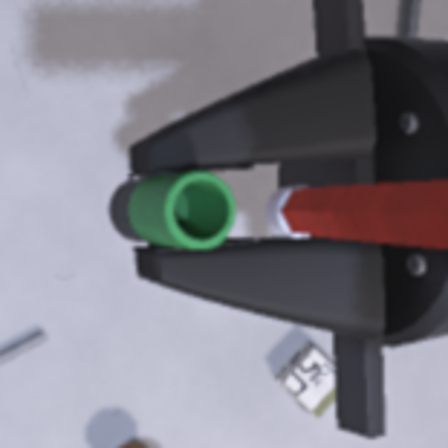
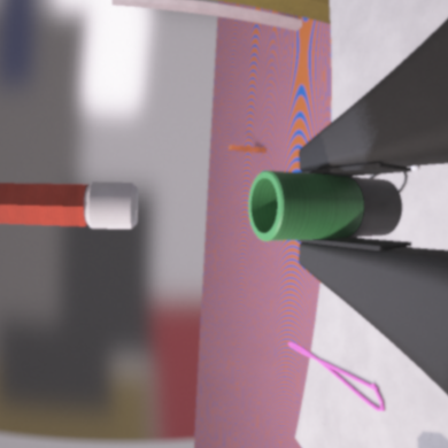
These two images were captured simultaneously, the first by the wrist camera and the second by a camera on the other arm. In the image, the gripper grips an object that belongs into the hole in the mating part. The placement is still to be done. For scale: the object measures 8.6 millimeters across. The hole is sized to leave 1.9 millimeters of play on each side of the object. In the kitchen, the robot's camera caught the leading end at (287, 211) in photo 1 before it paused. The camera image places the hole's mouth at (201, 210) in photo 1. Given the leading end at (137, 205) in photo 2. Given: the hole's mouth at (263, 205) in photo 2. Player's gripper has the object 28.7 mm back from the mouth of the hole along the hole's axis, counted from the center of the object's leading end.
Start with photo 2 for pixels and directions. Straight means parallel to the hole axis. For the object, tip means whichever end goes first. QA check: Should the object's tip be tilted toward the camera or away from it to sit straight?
The tip should be tilted 11° away from the camera.

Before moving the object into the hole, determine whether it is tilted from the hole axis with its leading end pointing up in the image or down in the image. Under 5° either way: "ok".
ok

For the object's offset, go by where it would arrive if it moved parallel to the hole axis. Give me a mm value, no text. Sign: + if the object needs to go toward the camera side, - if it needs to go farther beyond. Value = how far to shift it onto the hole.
-4.1

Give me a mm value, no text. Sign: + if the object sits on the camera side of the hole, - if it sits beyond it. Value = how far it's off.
4.1

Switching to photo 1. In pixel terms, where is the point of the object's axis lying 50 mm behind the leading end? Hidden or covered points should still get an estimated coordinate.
(406, 213)

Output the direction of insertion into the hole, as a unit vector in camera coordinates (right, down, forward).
[-0.43, 0.00, 0.90]

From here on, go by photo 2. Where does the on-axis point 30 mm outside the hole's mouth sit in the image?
(127, 203)

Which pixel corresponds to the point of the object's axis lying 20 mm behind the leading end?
(34, 203)

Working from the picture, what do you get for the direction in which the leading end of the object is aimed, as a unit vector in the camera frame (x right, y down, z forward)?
[0.99, 0.02, 0.17]

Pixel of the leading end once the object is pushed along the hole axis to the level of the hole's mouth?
(272, 207)

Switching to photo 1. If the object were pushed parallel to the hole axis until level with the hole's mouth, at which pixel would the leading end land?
(220, 210)

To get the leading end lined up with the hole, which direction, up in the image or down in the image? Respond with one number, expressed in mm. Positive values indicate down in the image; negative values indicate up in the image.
-0.1

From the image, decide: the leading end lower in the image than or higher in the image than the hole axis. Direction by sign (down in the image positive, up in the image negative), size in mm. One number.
0.1
